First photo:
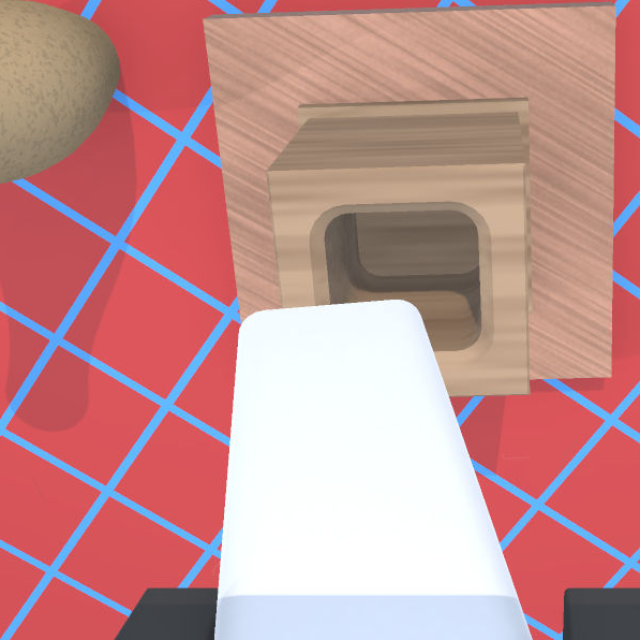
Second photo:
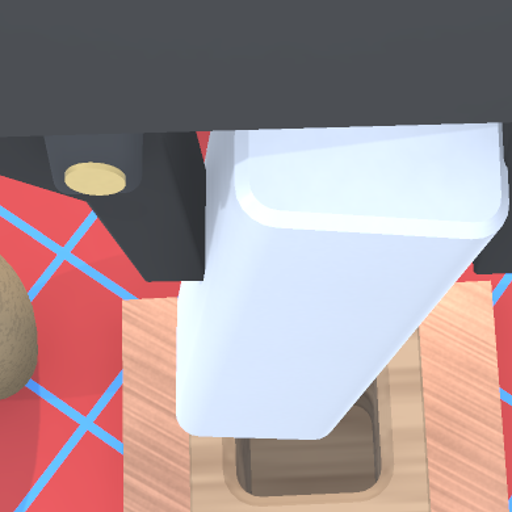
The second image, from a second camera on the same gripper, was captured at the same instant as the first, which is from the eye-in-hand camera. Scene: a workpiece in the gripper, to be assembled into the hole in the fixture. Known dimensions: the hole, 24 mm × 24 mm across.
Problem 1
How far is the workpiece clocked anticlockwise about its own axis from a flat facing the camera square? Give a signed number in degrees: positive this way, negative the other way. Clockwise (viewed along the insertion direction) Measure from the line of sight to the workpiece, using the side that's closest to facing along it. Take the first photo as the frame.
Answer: -3

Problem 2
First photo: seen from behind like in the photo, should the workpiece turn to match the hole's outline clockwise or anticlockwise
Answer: anticlockwise

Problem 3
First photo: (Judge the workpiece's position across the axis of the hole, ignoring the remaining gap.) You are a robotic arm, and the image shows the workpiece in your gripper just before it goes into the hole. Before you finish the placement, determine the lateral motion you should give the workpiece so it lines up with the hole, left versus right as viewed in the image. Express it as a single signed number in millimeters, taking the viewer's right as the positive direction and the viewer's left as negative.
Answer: +5.9 mm

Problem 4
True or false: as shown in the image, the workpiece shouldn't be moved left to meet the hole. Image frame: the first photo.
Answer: True

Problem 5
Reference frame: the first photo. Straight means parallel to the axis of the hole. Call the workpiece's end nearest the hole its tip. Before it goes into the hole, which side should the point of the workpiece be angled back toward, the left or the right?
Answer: It should be angled back toward the right.

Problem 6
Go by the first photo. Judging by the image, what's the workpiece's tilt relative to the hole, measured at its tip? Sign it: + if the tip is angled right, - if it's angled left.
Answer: -11°
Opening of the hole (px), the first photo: (403, 288)
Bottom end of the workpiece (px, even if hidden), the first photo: (334, 382)
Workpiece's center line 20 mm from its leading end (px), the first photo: (345, 472)
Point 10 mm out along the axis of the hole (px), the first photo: (397, 314)
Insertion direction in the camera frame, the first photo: [0.00, -0.33, 0.95]
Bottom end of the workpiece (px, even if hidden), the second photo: (255, 362)
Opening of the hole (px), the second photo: (306, 420)
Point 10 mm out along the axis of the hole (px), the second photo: (304, 405)
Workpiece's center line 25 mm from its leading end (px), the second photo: (283, 301)
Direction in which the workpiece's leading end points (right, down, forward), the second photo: [-0.16, 0.20, 0.97]
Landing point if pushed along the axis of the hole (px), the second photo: (270, 418)
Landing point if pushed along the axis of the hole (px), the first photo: (364, 285)

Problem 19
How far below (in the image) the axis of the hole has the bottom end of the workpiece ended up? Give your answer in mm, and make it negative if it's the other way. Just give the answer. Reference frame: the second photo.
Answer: -0.4

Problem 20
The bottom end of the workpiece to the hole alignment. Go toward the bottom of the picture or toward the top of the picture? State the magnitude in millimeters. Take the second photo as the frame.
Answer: 0.4 mm down
